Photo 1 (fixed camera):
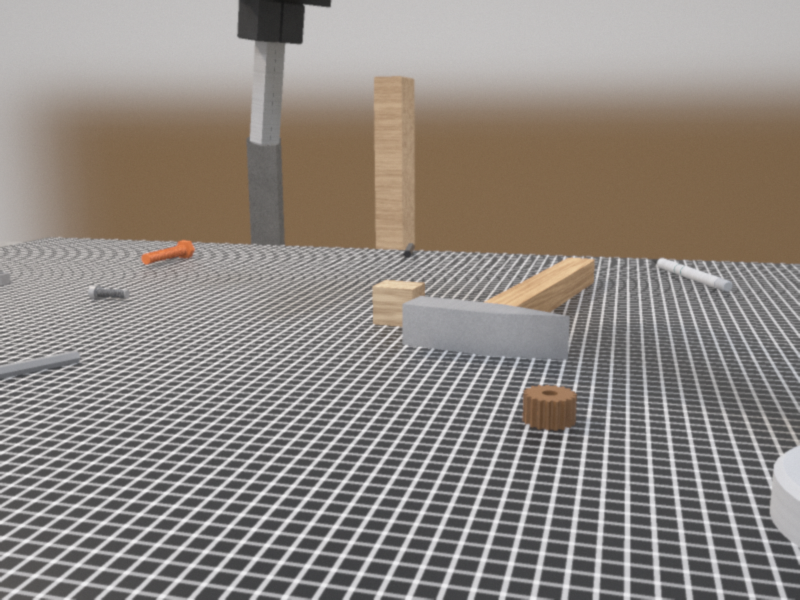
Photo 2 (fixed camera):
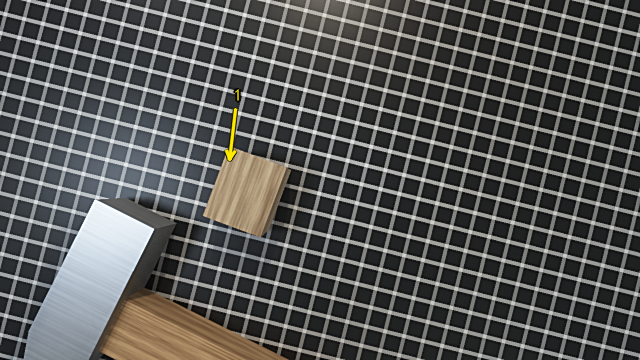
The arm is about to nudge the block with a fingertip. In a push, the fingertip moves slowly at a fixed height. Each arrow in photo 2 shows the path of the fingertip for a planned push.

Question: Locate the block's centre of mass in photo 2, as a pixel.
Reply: (250, 191)
